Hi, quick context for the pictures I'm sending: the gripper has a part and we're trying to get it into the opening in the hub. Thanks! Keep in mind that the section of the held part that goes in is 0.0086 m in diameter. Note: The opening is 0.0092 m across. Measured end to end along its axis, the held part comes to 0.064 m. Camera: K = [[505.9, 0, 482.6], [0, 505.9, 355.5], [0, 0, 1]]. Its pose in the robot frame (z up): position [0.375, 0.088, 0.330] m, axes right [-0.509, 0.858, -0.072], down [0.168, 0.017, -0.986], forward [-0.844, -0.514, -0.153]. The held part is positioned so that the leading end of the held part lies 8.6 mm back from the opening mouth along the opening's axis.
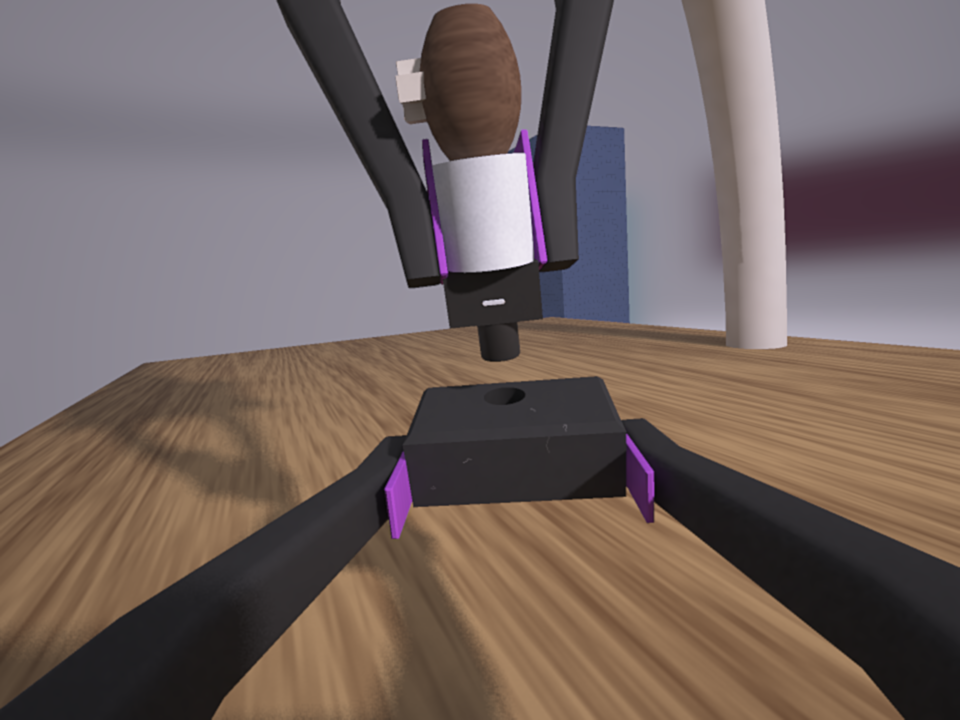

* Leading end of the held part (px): (500, 355)
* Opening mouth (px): (504, 395)
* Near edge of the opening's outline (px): (505, 404)
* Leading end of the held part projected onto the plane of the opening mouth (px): (504, 391)
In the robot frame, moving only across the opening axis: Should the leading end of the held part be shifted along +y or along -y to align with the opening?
+y
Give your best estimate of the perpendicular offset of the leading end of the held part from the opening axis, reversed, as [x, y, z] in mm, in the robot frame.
[1.7, 1.1, -0.4]
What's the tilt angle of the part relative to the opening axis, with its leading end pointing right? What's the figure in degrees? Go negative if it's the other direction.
+1
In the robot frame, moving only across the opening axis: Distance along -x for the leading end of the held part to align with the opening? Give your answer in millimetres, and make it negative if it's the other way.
-1.7
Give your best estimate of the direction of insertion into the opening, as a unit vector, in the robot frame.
[-0.18, -0.08, -0.98]
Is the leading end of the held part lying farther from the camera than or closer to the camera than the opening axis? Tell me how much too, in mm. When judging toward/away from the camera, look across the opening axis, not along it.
2.1 mm farther
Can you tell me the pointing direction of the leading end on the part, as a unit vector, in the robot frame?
[-0.16, -0.04, -0.99]
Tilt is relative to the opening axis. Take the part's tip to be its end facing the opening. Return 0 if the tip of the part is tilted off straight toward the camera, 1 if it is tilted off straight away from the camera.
0
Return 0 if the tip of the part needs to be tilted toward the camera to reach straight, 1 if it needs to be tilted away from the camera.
1
